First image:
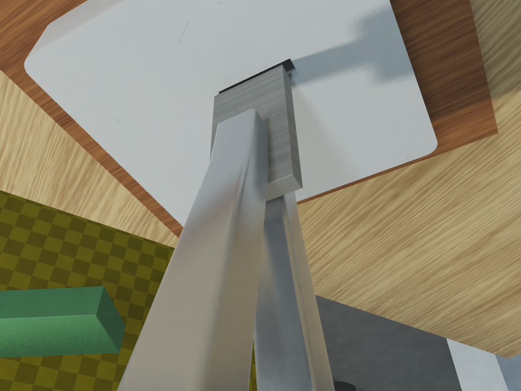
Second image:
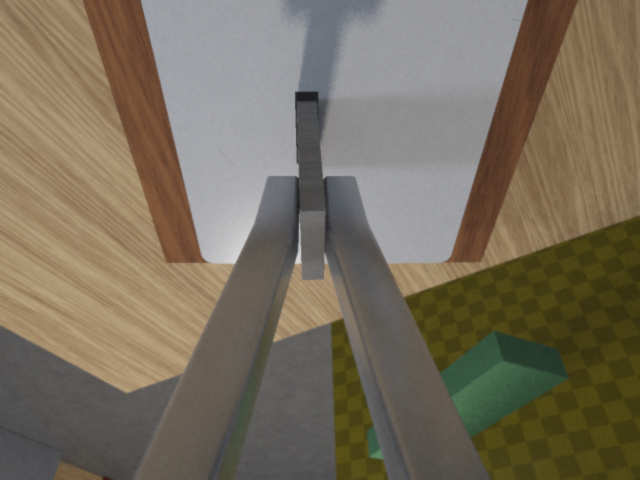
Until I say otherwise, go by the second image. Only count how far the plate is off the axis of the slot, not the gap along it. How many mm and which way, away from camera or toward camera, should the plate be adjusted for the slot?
2.3 mm toward the camera.
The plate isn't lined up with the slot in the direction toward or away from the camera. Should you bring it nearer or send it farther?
Nearer
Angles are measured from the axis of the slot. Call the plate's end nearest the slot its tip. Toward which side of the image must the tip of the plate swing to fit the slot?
Right
